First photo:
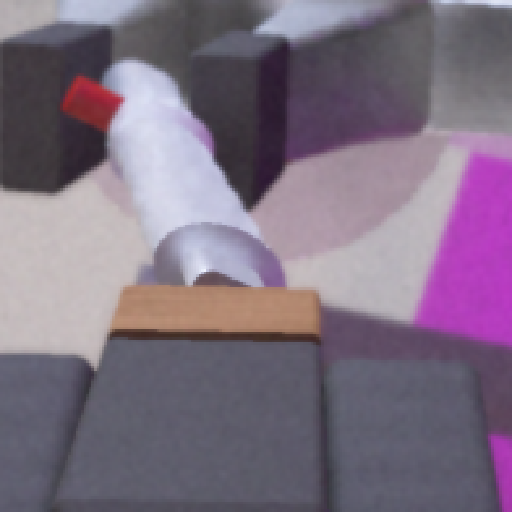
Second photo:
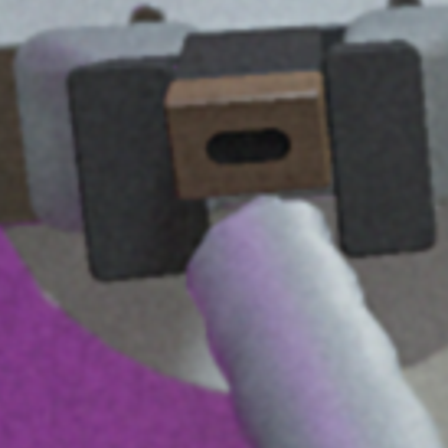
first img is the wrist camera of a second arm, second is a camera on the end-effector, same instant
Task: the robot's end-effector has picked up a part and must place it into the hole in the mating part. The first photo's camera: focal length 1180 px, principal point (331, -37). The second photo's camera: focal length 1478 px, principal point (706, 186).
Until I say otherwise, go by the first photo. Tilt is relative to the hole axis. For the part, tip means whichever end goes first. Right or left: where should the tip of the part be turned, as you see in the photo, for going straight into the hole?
left
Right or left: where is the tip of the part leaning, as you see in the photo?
right
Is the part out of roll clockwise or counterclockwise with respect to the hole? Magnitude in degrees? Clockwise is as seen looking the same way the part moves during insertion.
Counterclockwise, 27°
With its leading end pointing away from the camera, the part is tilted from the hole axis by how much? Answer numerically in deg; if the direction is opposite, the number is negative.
-8
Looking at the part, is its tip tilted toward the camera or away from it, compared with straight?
toward
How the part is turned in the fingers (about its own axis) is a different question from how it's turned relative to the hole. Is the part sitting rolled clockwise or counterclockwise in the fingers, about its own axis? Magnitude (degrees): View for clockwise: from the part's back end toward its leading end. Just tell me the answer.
Counterclockwise, 26°
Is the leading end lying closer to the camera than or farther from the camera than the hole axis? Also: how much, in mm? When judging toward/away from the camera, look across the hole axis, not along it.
Farther, 2.6 mm
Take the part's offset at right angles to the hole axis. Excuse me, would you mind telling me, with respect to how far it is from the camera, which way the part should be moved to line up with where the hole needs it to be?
Nearer the camera
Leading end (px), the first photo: (231, 297)
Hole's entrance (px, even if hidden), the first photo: (220, 346)
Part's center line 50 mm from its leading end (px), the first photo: (160, 149)
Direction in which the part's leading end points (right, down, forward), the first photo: [0.25, 0.08, -0.96]
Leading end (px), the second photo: (244, 225)
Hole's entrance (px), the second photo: (248, 146)
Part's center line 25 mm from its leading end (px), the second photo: (317, 390)
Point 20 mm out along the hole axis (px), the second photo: (237, 233)
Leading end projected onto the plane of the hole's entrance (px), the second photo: (250, 174)
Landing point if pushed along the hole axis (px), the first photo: (221, 381)
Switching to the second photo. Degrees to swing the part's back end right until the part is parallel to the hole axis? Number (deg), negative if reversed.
-14
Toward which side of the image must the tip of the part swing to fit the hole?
Right
